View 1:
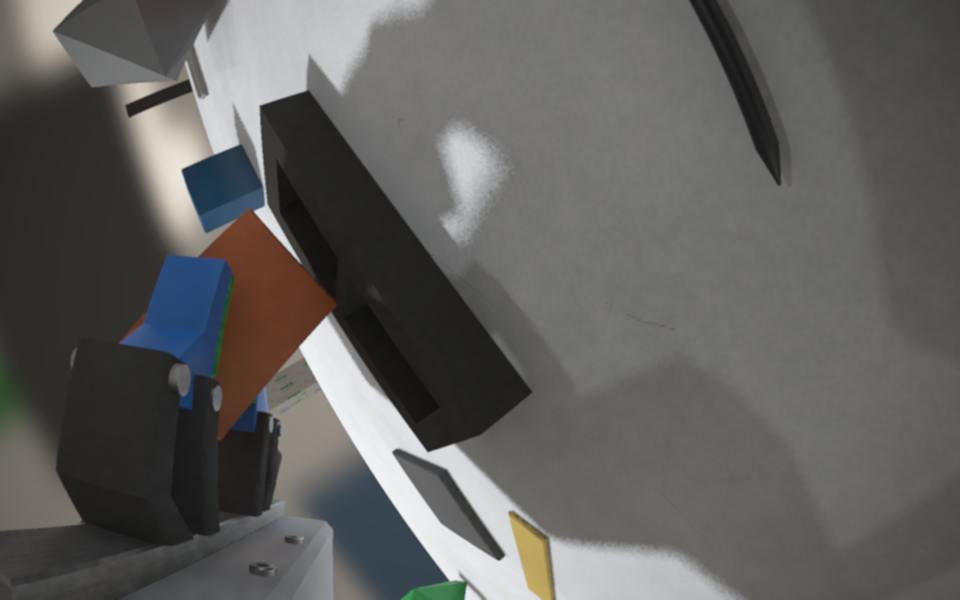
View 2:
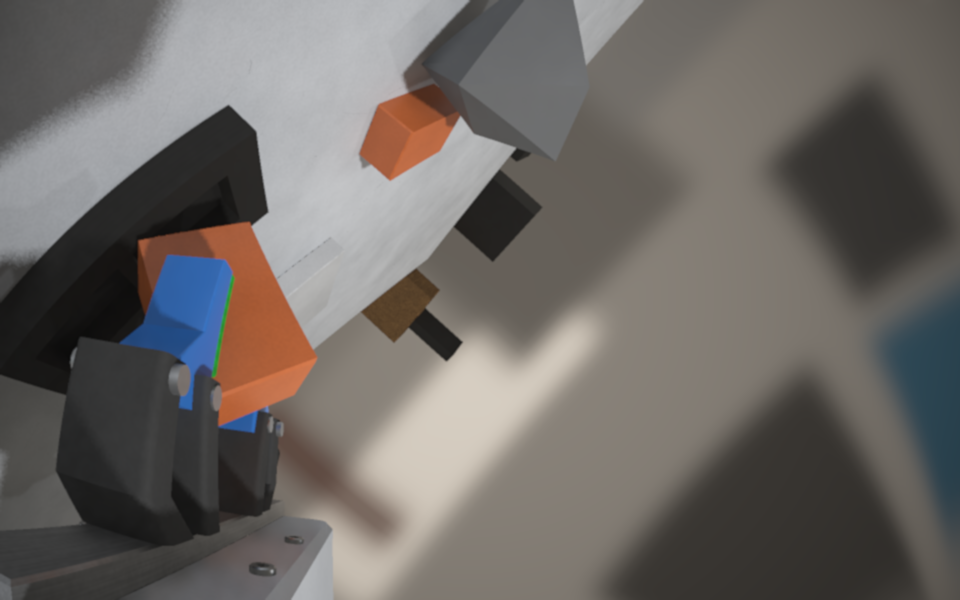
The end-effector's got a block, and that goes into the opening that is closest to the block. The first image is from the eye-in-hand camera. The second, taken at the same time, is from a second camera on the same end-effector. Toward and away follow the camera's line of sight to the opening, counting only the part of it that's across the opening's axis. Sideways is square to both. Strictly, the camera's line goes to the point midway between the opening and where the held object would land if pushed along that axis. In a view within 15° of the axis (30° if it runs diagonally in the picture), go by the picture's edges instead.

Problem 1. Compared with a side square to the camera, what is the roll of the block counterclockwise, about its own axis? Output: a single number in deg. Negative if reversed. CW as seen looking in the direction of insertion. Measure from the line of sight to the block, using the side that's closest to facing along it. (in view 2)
-18

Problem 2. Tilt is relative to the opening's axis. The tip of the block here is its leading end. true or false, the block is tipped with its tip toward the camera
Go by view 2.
false

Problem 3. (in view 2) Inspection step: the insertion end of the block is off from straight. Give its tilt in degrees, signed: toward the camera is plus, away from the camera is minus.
-7°

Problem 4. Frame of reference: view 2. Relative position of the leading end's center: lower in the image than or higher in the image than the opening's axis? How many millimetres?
lower, 3.3 mm

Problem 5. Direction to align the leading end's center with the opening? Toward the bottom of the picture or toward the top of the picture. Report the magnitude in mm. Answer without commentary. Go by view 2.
up, 3.3 mm

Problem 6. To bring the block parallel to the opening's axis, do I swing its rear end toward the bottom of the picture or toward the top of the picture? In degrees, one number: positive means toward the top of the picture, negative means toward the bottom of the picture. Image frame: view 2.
17

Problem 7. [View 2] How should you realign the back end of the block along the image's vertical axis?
Tilt it up

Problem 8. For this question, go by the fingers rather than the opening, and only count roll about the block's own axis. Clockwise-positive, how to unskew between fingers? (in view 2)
-28°

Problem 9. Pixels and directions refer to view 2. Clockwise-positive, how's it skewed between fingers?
+28°

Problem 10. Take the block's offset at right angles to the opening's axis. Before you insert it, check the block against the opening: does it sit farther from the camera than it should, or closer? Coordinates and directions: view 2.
Closer

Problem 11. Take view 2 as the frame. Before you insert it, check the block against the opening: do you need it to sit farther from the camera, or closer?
Farther

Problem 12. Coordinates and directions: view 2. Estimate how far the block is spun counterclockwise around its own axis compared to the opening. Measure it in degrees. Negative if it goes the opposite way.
-26

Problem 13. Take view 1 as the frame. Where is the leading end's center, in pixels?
x=286, y=261

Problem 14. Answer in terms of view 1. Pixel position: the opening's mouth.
x=304, y=232

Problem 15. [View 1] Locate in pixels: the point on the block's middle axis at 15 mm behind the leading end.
x=244, y=304

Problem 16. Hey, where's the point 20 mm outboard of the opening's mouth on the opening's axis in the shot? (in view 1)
x=232, y=267

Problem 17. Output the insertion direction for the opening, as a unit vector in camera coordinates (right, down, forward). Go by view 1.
[0.74, -0.45, 0.50]

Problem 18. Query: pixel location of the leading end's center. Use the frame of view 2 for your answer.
x=190, y=255

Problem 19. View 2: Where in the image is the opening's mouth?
x=189, y=234

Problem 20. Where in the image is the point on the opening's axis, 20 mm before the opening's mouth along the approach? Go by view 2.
x=231, y=283

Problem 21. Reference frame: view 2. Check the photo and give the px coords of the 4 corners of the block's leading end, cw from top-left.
x=140, y=240, x=245, y=222, x=232, y=267, x=140, y=288

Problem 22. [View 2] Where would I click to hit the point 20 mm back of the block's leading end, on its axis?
x=214, y=318

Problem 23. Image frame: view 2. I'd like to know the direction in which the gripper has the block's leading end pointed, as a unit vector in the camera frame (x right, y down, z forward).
[-0.56, -0.80, 0.21]

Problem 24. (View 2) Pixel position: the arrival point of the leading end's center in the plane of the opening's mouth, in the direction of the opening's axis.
x=177, y=238

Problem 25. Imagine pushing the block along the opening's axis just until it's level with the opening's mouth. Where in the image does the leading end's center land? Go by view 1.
x=310, y=249

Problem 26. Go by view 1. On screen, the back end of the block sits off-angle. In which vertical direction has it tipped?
Down
